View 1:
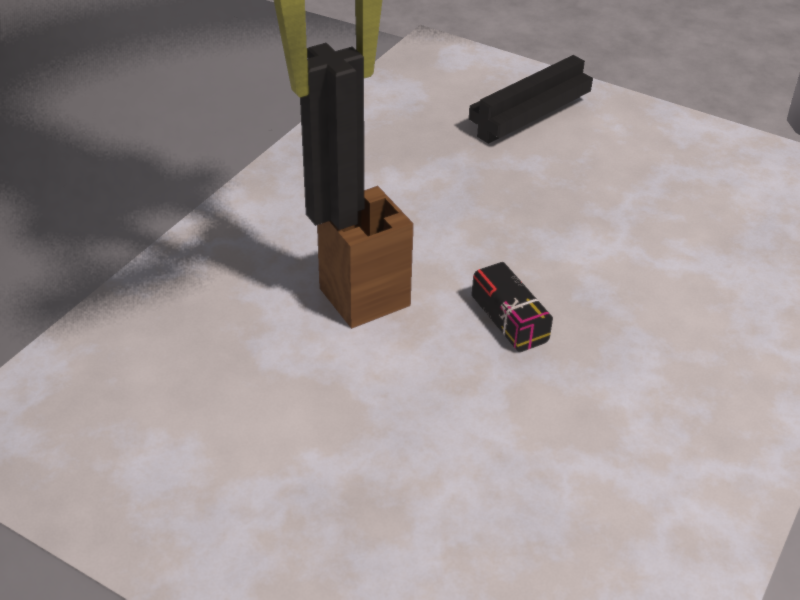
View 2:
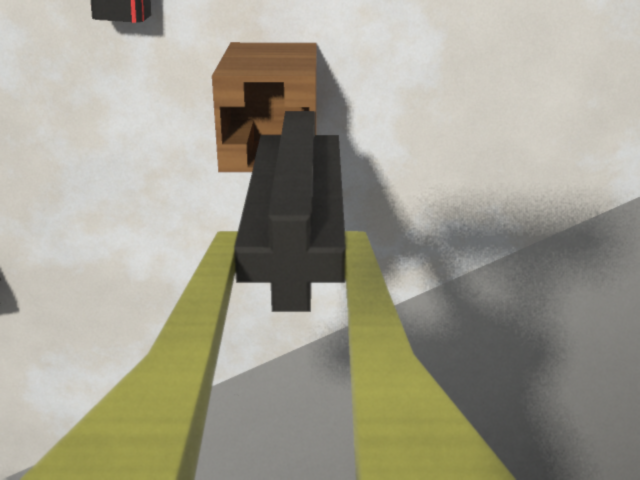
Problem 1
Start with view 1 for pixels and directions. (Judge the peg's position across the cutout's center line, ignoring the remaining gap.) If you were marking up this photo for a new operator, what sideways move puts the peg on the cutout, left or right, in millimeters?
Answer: Right, 14 mm
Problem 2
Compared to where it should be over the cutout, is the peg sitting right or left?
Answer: left
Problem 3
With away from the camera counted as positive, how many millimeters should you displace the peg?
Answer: -1 mm
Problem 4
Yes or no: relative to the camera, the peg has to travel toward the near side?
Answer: Yes
